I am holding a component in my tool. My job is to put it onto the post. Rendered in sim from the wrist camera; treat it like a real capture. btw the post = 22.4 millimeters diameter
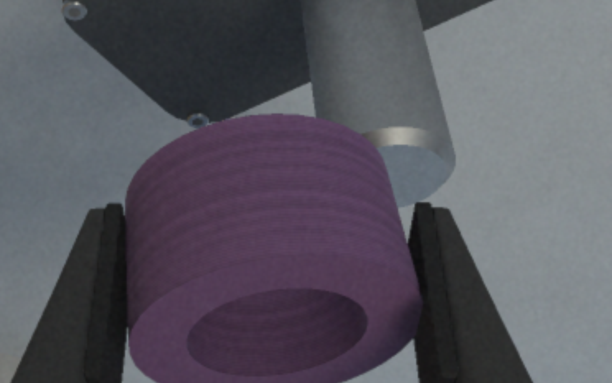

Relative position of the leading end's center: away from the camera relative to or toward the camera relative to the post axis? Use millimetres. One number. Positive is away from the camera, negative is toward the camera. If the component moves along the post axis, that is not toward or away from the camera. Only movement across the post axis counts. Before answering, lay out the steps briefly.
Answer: Leading end at (257, 196), post at (391, 178)
Gap along the axis ≈ 11.0 mm
Pushed straight on, it lands at (253, 137)
Its miss has a component of 57.1 px toward the camera
Scale that way ≈ 3.67 px/mm
Offset = 57.1 / 3.67 = 15.6 mm
Answer: -15.6

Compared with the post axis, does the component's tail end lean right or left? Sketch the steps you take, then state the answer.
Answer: Leading end at (257, 196)
20 mm back along its center line: (275, 323)
If it were straight, that would be at (265, 323)
The difference has a component of 10.2 px right
At about 7.5 px/mm, that's 10.2 / 7.5 = 1.4 mm
Its tail end leans asin(1.4 / 20) = 4° that way, so its leading end points left
Answer: right
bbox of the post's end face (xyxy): [336, 144, 446, 209]
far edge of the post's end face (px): (392, 208)
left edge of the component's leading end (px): (128, 219)
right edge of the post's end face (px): (446, 172)
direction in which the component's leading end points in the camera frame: [-0.11, -0.69, 0.72]
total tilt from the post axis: 4 degrees
